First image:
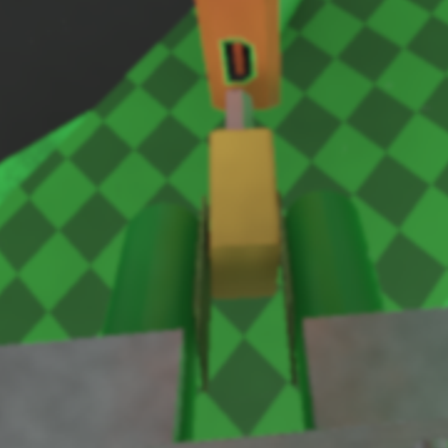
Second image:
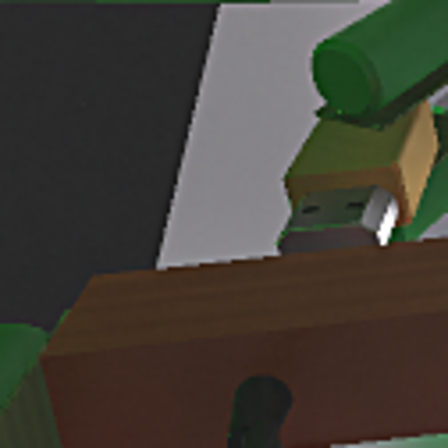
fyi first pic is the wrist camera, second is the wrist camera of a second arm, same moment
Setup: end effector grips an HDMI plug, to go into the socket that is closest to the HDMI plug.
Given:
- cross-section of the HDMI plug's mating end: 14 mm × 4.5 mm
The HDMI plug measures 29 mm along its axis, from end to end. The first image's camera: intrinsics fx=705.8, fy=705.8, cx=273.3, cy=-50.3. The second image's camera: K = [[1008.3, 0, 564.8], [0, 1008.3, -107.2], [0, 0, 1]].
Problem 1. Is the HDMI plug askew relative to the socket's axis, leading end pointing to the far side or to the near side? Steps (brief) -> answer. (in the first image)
Leading end at (238, 113)
20 mm back along its center line: (242, 217)
If it were straight, that would be at (239, 225)
The difference has a component of 6.6 px to the near side
At about 2.39 px/mm, that's 6.6 / 2.39 = 2.8 mm
Its tail end leans asin(2.8 / 20) = 8° that way, so its leading end points to the far side
So: far side

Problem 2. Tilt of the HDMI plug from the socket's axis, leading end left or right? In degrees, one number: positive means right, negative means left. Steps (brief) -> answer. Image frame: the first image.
Leading end at (238, 113)
20 mm back along its center line: (242, 217)
If it were straight, that would be at (239, 225)
The difference has a component of 3.8 px right
At about 6.26 px/mm, that's 3.8 / 6.26 = 0.6 mm
Its tail end leans asin(0.6 / 20) = 2° that way, so its leading end points left
So: -2

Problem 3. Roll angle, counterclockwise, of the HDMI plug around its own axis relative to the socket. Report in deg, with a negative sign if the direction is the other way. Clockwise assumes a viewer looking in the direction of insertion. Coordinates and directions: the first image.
-4

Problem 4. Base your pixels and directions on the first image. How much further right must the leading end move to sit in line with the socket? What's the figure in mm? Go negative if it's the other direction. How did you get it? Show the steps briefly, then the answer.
Leading end at (238, 113), socket at (238, 61)
Gap along the axis ≈ 12.1 mm
Pushed straight in, it lands at (238, 56)
Its miss has a component of 0.6 px left
Scale that way ≈ 5.2 px/mm
Offset = 0.6 / 5.2 = 0.1 mm
So: +0.1

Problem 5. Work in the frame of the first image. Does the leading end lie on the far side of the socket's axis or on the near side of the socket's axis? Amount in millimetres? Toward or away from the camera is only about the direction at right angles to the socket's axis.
1.7 mm to the near side

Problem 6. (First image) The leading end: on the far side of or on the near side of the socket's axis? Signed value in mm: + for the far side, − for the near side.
-1.7
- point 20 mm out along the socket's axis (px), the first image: (239, 159)
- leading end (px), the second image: (327, 241)
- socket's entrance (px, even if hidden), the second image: (294, 301)
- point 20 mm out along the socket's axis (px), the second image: (324, 210)
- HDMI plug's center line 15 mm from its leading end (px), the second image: (358, 177)
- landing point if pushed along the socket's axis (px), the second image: (309, 300)

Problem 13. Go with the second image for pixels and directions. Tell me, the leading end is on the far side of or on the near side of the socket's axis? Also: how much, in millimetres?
0.7 mm to the near side
